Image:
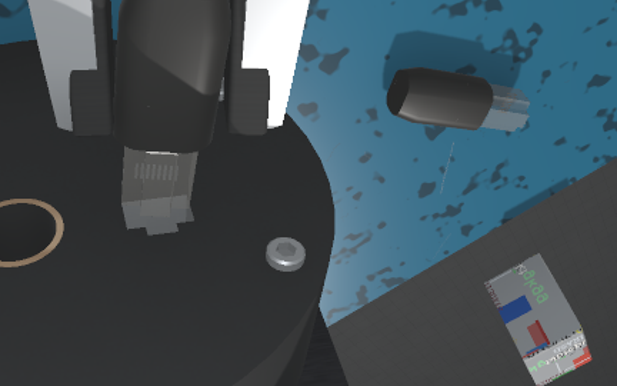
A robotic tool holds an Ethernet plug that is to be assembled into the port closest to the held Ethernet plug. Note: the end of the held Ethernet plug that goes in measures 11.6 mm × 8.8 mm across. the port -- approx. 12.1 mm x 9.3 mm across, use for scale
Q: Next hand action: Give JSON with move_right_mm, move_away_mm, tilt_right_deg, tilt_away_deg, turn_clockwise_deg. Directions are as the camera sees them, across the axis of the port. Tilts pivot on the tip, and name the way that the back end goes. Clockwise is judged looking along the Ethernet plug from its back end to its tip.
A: {"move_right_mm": 0.4, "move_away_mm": 1.0, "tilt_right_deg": -5, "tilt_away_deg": 4, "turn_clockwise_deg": -10}
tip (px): [155, 194]
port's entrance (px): [157, 211]
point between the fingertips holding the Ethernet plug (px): [169, 116]
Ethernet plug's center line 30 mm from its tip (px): [170, 55]
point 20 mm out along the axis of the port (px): [157, 122]
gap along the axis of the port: 5.1 mm
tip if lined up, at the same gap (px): [157, 190]
